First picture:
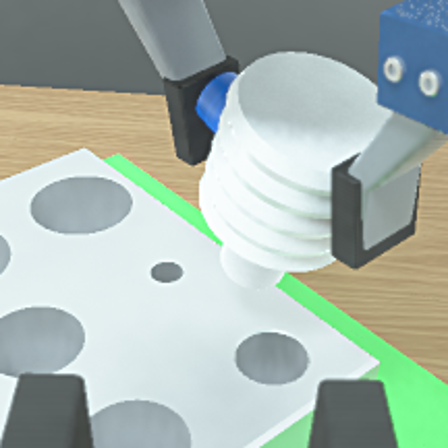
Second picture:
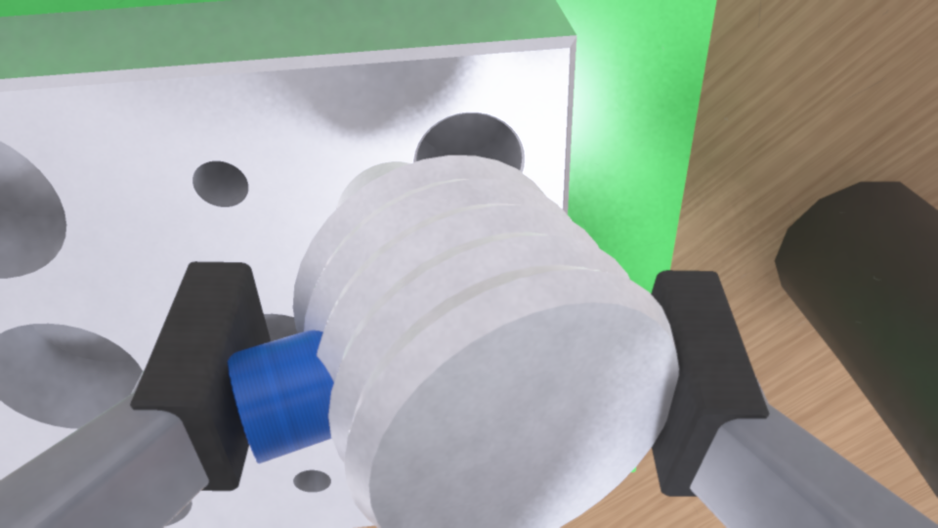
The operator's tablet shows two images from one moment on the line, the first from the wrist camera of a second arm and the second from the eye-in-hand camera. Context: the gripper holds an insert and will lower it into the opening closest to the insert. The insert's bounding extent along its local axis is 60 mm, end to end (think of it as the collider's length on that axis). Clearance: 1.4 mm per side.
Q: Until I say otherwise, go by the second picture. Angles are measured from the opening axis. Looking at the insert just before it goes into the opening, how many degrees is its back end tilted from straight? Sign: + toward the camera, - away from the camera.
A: +2°

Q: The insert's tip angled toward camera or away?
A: away

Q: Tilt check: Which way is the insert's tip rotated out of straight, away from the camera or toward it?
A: The tip is rotated 2° away from the camera.

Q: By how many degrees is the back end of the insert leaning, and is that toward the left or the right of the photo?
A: 18°, toward the right.

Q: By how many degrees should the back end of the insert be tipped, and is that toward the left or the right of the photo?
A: 18°, toward the left.

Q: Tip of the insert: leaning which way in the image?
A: Left

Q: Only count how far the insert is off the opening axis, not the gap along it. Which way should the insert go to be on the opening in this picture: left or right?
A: right

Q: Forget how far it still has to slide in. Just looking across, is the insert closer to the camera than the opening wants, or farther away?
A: closer

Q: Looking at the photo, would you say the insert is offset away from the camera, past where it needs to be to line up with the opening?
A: No

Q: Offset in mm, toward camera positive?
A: 5 mm
